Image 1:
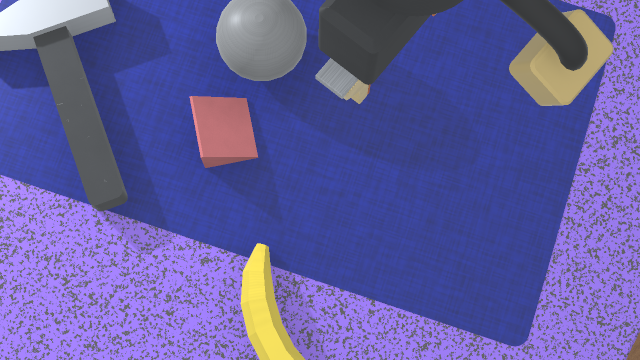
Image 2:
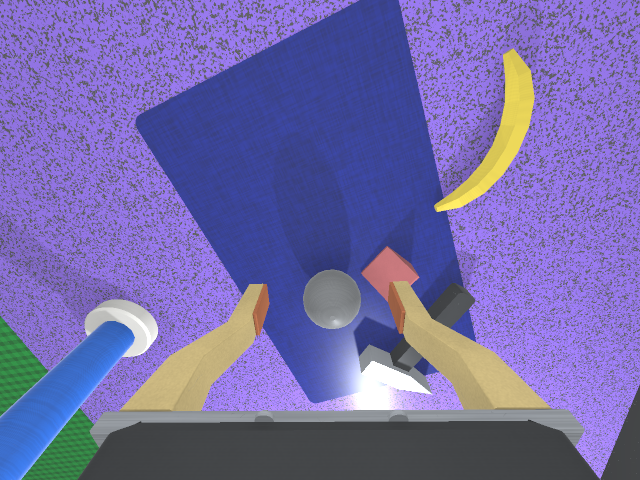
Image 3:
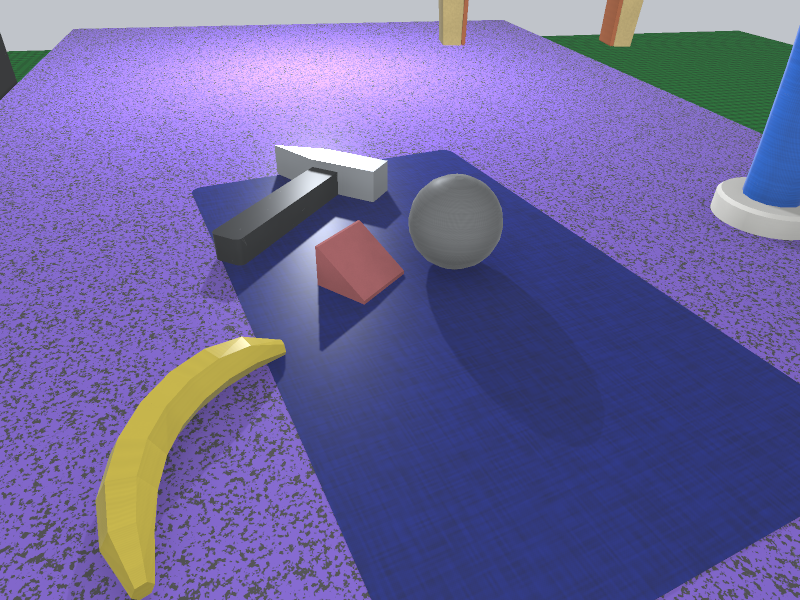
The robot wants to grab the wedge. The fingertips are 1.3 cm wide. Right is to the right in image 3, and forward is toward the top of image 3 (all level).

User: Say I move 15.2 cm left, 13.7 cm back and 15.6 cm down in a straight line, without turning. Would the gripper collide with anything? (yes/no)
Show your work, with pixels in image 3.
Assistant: Path of the gripper's tip: (534, 42) to (158, 526)
Height above the table: 18.0 cm to 2.3 cm
Nothing is in the way.
Answer: no
